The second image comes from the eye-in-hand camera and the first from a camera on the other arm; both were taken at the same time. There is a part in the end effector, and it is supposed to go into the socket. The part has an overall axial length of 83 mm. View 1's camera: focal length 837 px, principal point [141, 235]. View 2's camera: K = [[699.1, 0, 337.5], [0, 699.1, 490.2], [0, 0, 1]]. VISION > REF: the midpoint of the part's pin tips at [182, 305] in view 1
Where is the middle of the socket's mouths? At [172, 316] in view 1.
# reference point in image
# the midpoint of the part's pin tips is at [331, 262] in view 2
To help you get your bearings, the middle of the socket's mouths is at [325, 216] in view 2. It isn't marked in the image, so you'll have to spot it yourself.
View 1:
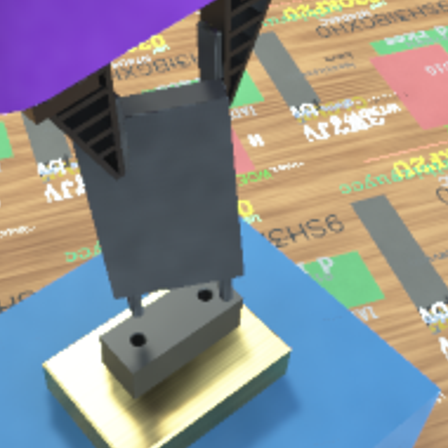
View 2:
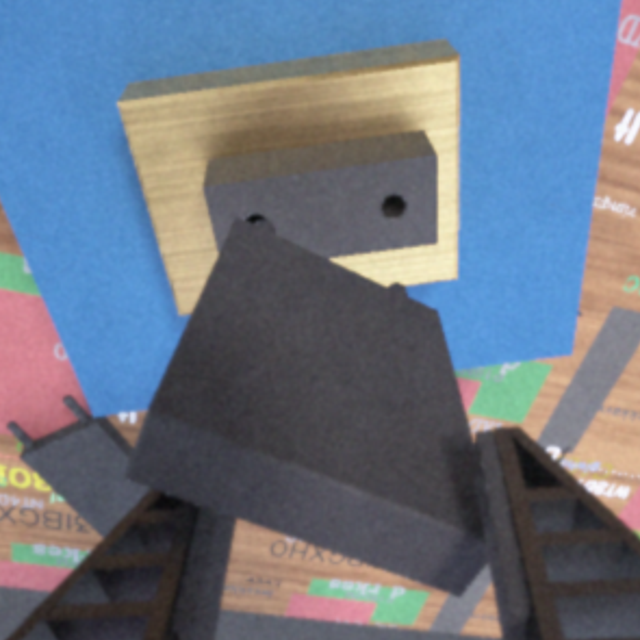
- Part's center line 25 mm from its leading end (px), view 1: [173, 254]
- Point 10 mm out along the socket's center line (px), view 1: [172, 299]
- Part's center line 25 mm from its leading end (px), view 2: [329, 309]
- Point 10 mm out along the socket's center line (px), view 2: [327, 236]
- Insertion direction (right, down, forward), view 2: [-0.07, -0.68, 0.73]
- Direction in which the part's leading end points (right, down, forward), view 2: [0.01, -0.59, 0.81]
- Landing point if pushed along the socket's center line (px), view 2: [328, 238]
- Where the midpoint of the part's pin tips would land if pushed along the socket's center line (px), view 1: [181, 325]

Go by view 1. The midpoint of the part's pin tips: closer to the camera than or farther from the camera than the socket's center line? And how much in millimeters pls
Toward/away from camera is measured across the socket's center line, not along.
3 mm closer

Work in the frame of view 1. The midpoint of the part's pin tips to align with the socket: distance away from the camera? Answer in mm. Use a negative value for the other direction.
3

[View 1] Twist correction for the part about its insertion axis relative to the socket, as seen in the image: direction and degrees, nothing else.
counterclockwise 31°

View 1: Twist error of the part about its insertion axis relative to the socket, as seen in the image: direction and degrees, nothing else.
clockwise 31°

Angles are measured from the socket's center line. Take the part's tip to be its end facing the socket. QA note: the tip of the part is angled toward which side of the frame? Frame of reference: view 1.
Right

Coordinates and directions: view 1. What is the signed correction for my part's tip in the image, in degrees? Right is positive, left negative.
-7°

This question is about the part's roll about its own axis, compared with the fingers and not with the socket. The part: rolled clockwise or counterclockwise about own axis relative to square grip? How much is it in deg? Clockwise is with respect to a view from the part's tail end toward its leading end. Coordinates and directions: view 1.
31° clockwise

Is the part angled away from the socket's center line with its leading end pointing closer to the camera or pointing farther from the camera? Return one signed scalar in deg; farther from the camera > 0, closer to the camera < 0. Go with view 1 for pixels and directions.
-3

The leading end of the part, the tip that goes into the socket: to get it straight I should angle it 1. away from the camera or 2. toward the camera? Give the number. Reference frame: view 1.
1
